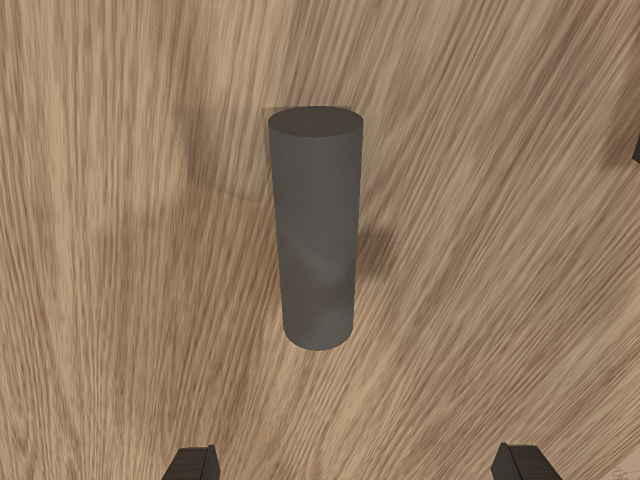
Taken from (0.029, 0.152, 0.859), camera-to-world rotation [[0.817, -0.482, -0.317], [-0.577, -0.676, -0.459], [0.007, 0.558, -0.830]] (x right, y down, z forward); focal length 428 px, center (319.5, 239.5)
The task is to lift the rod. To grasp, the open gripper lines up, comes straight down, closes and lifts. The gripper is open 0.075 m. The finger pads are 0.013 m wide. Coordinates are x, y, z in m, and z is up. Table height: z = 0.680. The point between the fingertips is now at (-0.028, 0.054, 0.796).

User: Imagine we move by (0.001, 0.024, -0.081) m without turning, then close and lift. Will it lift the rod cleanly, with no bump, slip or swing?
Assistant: No.

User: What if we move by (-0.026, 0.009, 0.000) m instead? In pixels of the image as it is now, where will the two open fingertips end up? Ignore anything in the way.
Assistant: (125, 472) and (393, 470)

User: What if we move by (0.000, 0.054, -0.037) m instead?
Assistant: (113, 245) and (376, 244)
